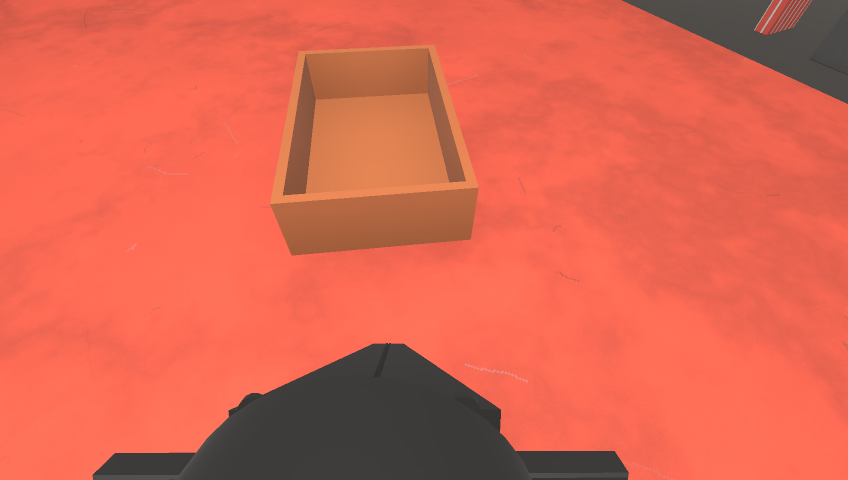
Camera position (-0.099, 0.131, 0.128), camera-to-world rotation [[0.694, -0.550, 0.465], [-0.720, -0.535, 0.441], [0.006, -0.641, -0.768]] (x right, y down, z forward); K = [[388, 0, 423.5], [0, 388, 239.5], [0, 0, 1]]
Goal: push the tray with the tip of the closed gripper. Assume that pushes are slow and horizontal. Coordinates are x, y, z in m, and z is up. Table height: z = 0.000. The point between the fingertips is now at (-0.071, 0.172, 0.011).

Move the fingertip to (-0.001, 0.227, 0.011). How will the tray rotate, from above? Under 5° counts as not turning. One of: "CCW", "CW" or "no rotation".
CCW

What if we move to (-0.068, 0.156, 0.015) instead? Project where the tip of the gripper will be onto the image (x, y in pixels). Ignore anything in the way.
(431, 384)

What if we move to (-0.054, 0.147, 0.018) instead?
(489, 368)

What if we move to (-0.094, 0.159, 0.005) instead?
(361, 454)

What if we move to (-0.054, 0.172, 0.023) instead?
(426, 305)

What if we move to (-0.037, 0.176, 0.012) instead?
(450, 283)
